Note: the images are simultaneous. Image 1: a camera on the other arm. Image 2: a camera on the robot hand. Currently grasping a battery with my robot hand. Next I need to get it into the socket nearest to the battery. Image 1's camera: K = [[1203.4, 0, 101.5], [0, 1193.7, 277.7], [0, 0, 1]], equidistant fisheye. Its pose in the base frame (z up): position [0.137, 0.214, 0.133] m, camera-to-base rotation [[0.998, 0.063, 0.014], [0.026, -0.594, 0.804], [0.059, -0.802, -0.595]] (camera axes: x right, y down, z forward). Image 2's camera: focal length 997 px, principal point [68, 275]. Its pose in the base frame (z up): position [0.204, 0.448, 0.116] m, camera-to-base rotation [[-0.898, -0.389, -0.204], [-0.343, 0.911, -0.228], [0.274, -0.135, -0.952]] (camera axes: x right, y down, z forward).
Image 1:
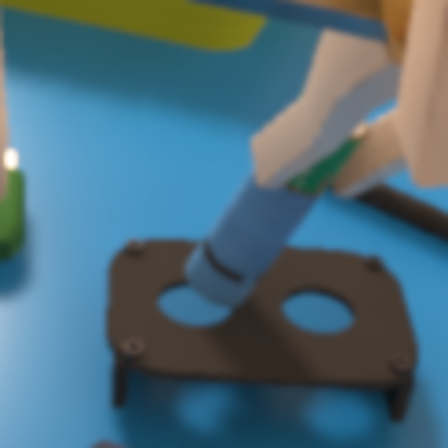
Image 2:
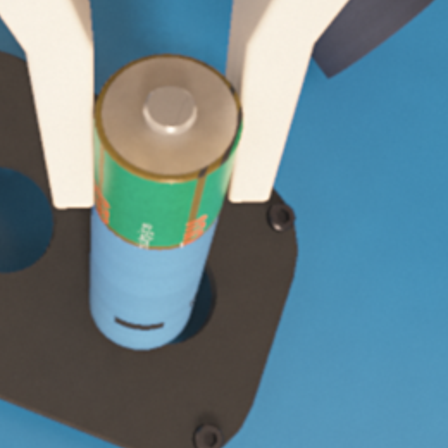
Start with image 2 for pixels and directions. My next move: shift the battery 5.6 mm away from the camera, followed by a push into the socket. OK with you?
No. Tilt the battery's back end 19 degrees down in the image and 11 degrees away from the camera, pivoting on its leading end. Then make that move, and slide it straight in.
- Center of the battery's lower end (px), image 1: [215, 282]
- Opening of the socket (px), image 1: [195, 301]
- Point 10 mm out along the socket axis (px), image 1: [200, 263]
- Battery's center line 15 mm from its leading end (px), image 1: [248, 235]
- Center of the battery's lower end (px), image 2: [140, 301]
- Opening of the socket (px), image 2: [167, 290]
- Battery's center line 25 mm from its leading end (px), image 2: [151, 226]
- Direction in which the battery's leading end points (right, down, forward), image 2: [0.01, 0.38, 0.92]
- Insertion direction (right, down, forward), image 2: [-0.27, 0.13, 0.95]
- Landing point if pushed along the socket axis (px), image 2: [134, 303]
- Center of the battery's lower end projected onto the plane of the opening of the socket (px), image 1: [213, 292]
